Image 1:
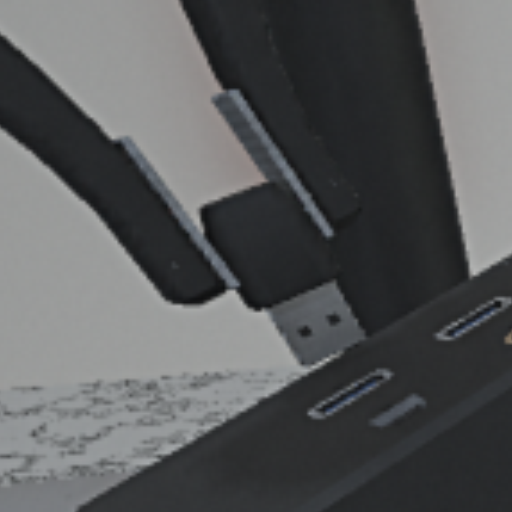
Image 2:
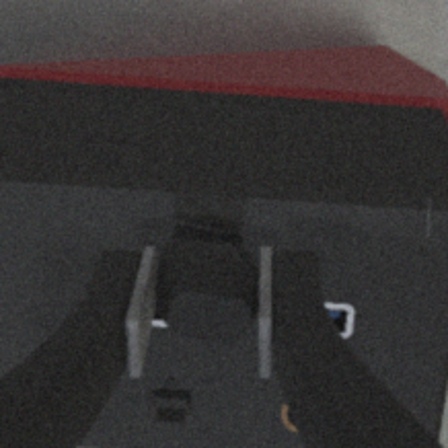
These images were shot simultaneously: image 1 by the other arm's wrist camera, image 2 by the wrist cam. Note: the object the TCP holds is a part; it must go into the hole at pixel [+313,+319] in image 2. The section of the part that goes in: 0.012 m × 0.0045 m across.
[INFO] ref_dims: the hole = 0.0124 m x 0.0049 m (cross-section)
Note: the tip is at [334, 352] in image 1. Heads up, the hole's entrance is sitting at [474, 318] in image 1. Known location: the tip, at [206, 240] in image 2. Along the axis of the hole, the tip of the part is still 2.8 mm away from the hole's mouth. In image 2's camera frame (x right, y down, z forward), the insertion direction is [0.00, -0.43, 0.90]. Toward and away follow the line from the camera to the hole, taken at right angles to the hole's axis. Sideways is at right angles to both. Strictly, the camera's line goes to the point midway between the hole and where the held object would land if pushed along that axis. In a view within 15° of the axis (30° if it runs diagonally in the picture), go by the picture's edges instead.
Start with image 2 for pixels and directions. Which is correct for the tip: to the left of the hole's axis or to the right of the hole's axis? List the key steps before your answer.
Tip at [206, 240], hole at [313, 319]
Gap along the axis ≈ 2.8 mm
Pushed straight in, it lands at [207, 233]
Its miss has a component of 108.5 px left
Scale that way ≈ 5.5 px/mm
Offset = 108.5 / 5.5 = 19.7 mm
Answer: Left
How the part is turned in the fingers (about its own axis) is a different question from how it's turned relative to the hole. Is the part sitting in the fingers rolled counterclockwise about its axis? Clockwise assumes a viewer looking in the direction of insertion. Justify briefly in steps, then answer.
Across its tip, its midline runs from [173, 235] to [240, 246]
Square in the fingers, that would run from [172, 241] to [240, 239]
So it's rolled about 12° clockwise
Answer: No
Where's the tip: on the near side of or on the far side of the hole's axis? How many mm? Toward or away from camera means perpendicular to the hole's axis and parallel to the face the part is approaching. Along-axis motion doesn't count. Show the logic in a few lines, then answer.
Image 2: tip at [206, 240], hole at [313, 319]
Image 1: tip at [334, 352], hole at [474, 318]
Let g be the gap along the axis, d the offset away from image 2's camera, and s the offset to the right in image 2
s ≈ -19.7 mm
In image 2 it looks -14.8 mm out along the axis: 0.49 g + 0.87 d + 0.08 s = -14.8
In image 1 it looks 5.1 mm out along the axis: 0.96 g - 0.26 d + 0.1 s = 5.1
Solving: g = 2.8 mm, d = -16.8 mm
Answer: Near side, 16.8 mm
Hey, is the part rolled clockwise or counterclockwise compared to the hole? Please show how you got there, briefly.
Across its tip, its midline runs from [173, 235] to [240, 246]
Matched to the hole, that would run from [172, 239] to [240, 242]
So it's rolled about 8° clockwise
Answer: Clockwise
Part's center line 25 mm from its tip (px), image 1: [252, 220]
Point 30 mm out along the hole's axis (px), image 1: [379, 161]
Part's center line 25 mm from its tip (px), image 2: [208, 304]
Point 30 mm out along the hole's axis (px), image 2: [318, 410]
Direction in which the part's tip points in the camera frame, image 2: [-0.07, -0.40, 0.91]
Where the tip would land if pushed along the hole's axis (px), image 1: [343, 365]
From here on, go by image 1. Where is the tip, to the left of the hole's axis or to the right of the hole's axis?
Left
